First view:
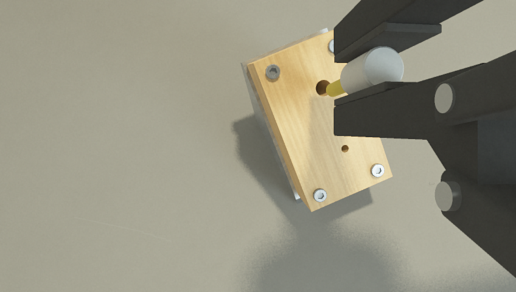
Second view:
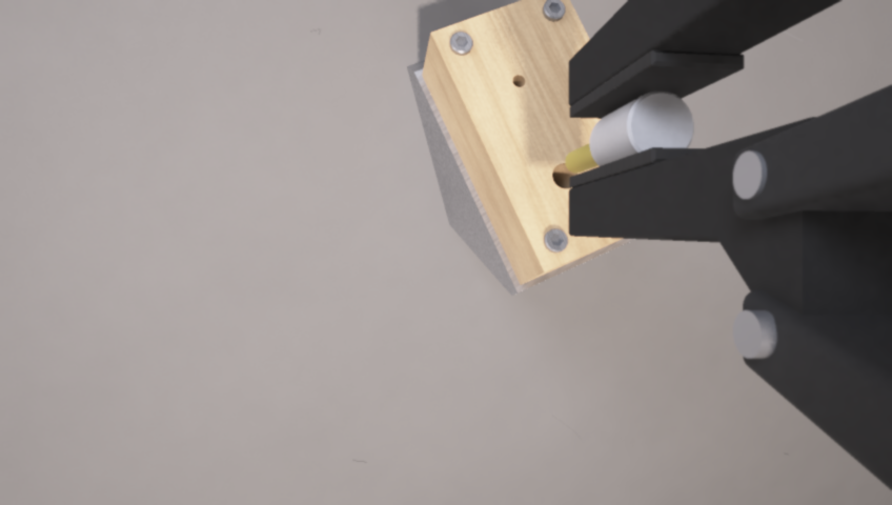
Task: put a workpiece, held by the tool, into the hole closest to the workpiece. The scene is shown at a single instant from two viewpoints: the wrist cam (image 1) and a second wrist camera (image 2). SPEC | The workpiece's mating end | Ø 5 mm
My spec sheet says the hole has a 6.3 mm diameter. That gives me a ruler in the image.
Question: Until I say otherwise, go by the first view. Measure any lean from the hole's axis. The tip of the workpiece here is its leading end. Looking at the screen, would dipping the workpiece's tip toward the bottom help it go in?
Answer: No

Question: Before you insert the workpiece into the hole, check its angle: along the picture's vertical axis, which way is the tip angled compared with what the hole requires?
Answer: Down

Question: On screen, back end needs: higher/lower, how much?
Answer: Lower, 10°
